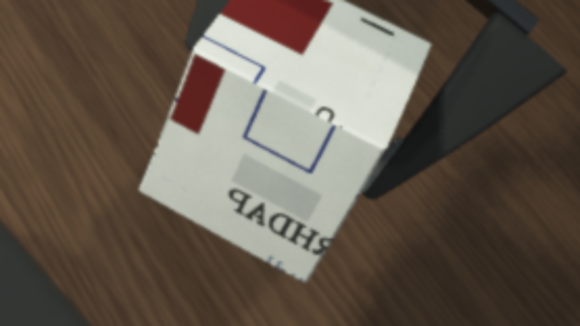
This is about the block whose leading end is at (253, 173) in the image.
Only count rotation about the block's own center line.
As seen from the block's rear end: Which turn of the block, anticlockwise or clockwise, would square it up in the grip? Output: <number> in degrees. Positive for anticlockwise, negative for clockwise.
13
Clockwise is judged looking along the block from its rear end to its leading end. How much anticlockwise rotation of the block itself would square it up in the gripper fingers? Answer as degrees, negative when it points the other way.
13
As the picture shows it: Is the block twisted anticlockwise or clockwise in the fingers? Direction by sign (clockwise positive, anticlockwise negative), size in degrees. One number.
-13
